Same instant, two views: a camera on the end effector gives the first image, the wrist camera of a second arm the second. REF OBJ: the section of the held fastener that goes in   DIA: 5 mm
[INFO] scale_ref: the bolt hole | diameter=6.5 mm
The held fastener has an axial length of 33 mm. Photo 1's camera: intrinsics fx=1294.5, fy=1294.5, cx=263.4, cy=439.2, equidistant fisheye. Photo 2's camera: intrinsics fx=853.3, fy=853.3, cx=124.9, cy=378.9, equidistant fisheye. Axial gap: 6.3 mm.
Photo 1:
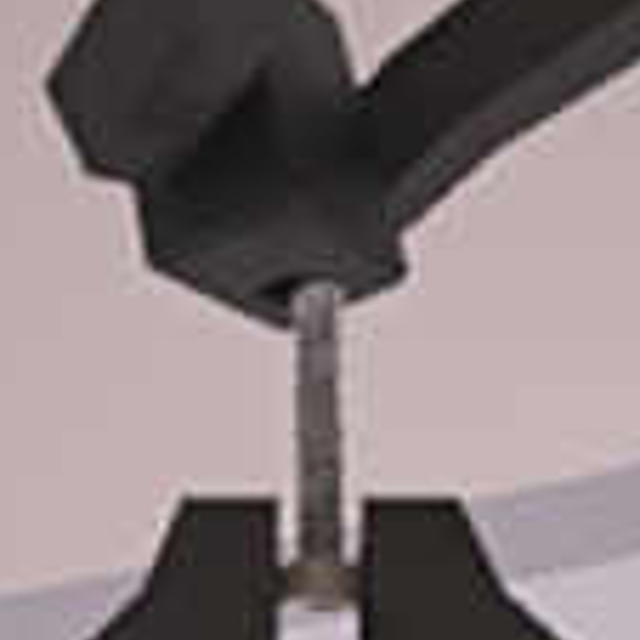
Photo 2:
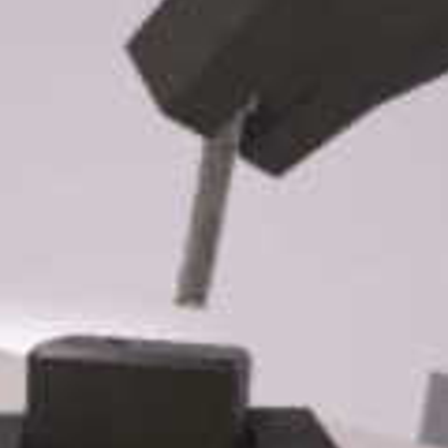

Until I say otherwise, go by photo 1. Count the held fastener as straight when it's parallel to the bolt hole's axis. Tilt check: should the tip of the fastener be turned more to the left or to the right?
left

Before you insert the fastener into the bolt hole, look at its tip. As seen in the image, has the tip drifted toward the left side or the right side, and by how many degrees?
The right side, 12 degrees

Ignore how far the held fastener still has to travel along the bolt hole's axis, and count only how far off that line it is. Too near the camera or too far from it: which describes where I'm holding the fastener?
Too near the camera.

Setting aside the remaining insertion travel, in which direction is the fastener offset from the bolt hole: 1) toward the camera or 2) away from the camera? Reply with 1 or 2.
1
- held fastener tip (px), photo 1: (318, 291)
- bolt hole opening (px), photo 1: (289, 291)
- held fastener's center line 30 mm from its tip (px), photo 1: (320, 578)
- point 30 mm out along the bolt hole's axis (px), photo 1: (346, 542)
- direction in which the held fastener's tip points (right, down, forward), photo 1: [0.01, -0.95, 0.30]
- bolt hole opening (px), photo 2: (127, 342)
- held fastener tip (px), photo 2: (190, 307)
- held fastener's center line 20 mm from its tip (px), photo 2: (216, 164)
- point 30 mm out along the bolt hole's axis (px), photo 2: (138, 136)
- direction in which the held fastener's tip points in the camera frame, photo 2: [-0.19, 0.98, 0.00]
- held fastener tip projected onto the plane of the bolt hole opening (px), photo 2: (187, 354)
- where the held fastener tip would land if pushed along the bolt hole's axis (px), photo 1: (305, 238)

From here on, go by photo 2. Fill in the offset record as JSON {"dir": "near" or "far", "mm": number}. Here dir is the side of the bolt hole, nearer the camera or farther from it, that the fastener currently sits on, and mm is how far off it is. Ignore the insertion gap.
{"dir": "near", "mm": 9.8}

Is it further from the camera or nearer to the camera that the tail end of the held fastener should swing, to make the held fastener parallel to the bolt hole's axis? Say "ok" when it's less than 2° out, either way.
nearer

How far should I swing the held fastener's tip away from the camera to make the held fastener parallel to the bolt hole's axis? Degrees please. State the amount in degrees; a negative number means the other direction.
9
